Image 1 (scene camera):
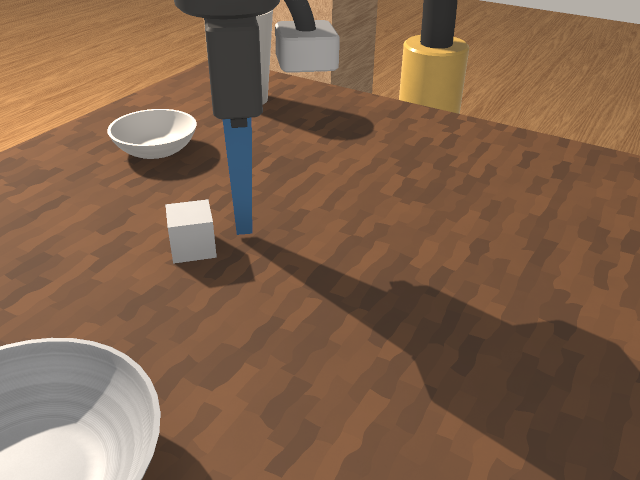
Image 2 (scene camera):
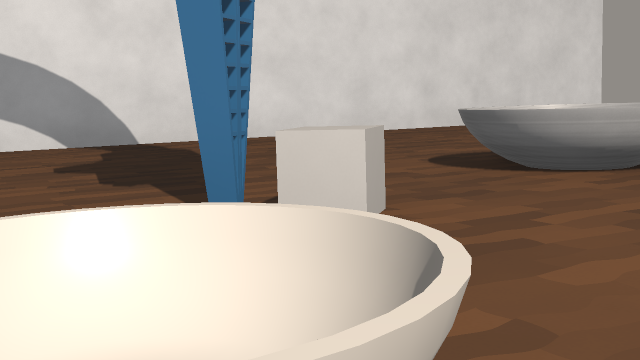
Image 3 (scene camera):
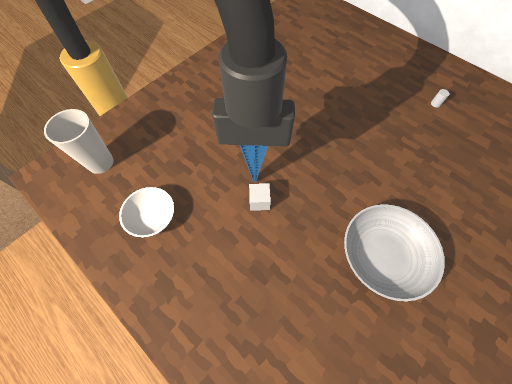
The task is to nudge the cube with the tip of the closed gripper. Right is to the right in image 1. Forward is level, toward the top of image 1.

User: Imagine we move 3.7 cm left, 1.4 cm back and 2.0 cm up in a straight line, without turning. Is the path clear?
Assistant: No
